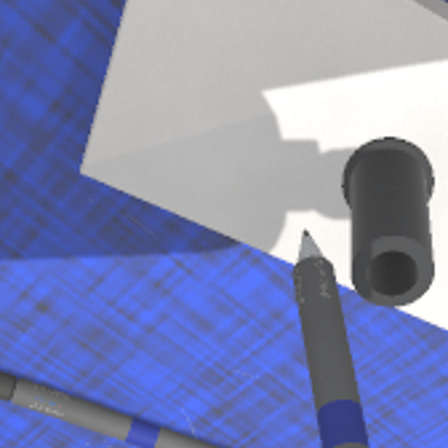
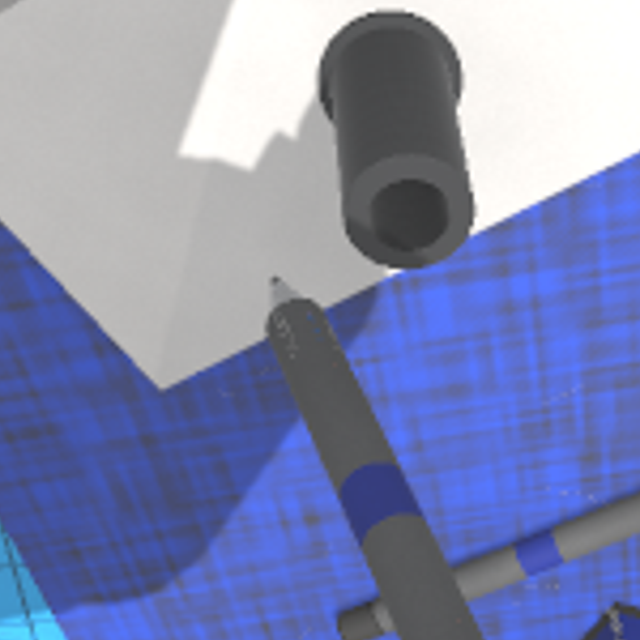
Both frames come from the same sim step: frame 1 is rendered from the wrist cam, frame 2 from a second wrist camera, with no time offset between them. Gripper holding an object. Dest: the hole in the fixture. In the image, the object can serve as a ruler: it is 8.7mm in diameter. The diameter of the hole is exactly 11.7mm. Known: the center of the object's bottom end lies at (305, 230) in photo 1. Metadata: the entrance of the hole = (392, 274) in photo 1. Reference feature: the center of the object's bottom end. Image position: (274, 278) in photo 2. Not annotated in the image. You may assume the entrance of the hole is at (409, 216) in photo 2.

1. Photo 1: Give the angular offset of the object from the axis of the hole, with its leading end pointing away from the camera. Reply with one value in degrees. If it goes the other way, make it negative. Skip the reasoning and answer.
-11
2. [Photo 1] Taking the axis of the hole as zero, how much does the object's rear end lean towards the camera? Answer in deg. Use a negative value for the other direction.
-11
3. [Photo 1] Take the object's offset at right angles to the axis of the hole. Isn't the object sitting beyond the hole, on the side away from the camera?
No
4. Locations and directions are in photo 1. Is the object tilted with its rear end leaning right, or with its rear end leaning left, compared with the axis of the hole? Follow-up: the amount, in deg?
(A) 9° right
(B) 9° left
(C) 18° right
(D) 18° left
A
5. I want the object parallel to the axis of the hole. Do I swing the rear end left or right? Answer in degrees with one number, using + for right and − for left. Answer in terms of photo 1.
-9
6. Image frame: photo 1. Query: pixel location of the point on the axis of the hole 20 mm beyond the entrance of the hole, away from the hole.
(395, 333)
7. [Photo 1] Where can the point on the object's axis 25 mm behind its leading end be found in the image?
(322, 323)
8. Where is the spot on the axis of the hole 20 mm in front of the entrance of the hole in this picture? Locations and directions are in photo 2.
(421, 304)
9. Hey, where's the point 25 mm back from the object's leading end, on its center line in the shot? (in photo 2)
(323, 383)
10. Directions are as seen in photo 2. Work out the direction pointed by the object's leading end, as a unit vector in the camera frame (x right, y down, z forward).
[-0.35, -0.71, 0.61]
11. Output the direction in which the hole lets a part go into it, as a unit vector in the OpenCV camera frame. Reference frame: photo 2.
[-0.12, -0.77, 0.63]
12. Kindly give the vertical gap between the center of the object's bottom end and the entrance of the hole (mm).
0.3
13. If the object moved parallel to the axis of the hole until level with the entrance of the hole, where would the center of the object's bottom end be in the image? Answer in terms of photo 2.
(274, 277)
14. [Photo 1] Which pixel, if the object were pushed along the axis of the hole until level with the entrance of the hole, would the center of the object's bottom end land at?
(305, 230)
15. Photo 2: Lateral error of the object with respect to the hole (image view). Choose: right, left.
Left
